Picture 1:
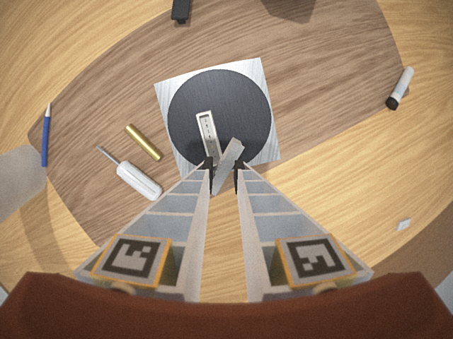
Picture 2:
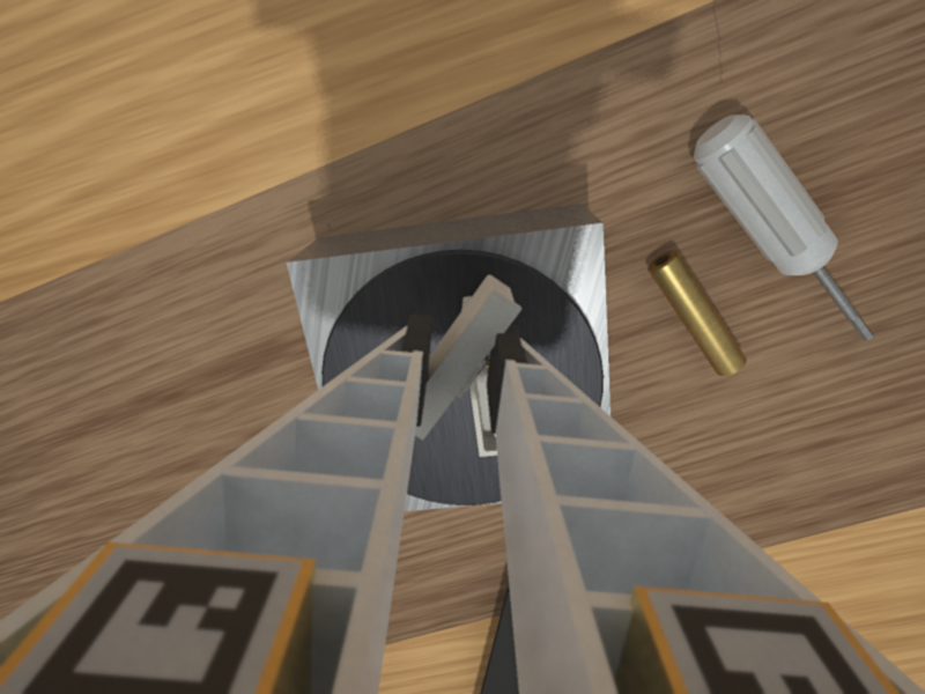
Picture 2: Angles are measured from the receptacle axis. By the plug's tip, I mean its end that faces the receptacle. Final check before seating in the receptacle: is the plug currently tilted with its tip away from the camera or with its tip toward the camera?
It is tilted with its tip 2° away from the camera.

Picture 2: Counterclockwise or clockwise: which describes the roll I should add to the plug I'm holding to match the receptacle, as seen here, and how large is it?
Counterclockwise, 42°.

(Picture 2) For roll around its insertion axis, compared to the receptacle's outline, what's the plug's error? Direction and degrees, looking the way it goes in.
Clockwise 42°

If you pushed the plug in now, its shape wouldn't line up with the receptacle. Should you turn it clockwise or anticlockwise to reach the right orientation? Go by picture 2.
Turn it anticlockwise.

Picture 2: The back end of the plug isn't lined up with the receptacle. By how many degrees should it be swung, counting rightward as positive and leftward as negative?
-2°

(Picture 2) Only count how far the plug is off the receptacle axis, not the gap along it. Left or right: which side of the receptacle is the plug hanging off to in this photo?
left

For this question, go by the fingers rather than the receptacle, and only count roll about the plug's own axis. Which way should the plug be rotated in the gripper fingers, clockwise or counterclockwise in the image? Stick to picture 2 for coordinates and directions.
Counterclockwise

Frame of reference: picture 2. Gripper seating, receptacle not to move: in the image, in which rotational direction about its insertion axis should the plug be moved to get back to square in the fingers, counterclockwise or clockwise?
Counterclockwise

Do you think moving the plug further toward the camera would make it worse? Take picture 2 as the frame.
Yes
